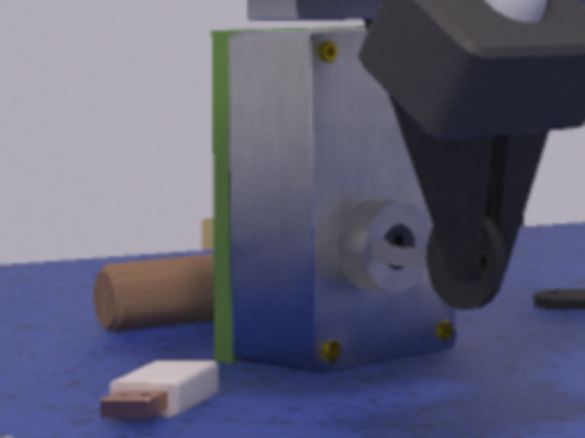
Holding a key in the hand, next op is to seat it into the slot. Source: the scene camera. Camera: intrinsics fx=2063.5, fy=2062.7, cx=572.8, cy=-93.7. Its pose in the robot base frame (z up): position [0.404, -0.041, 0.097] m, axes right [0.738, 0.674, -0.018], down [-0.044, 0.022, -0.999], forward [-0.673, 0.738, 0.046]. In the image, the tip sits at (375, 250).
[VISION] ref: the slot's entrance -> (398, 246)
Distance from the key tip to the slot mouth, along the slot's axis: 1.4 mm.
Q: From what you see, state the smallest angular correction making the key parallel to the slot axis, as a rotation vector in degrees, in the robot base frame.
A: [0, 0, 0]
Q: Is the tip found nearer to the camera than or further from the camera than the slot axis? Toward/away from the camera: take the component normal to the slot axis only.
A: Nearer
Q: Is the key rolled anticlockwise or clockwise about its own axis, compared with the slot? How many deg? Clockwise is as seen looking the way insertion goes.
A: Unclear from this view: probably between 20° clockwise and 12° anticlockwise. I'd look again from closer, or from another side.
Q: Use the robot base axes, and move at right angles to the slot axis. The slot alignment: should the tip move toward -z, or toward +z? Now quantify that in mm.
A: 0 mm
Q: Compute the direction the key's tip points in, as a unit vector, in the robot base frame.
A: [-1.00, 0.00, 0.00]
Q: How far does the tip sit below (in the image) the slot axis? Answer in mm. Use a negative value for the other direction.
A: 2
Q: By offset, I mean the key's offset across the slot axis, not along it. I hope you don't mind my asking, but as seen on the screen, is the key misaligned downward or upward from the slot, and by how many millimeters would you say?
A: Downward, 2 mm
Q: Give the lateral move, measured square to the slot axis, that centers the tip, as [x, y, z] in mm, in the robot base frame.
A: [0.0, 9.6, -0.1]
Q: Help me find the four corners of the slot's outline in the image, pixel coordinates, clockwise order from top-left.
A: (394, 234), (402, 233), (403, 259), (394, 260)
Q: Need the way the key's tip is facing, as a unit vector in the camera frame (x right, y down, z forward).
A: [-0.74, 0.04, 0.67]
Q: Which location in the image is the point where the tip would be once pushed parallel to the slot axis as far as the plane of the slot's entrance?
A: (371, 250)
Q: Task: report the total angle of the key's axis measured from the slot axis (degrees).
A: 0°
